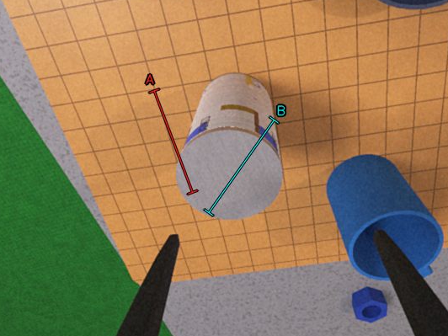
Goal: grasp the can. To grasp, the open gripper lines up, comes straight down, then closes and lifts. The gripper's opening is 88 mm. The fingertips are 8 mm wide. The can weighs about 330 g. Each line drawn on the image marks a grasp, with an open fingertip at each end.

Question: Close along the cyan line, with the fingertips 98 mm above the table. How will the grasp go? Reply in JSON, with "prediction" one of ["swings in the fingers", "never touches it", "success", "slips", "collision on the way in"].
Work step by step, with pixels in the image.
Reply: Open fingertips: (208, 212) and (274, 120)
Way in: clear.
The fingers overlap it by 24 mm from their tips.
Width at the pads: 65 mm
Once gripped, the pads press on it about 10° from head-on.
Weight: about 330 g
Center of mass: (233, 134), 9 mm horizontally from the middle of where it's gripped
The pads can hold that.
Answer: {"prediction": "success"}
